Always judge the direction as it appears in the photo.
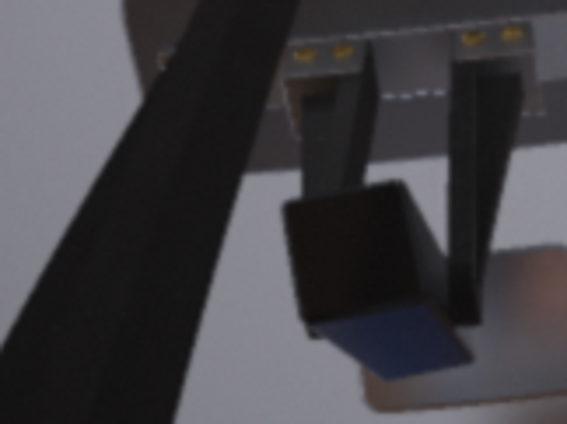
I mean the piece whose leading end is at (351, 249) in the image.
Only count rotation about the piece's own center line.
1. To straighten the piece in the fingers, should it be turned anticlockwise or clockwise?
Clockwise

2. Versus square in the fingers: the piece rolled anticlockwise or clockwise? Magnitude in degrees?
6° anticlockwise
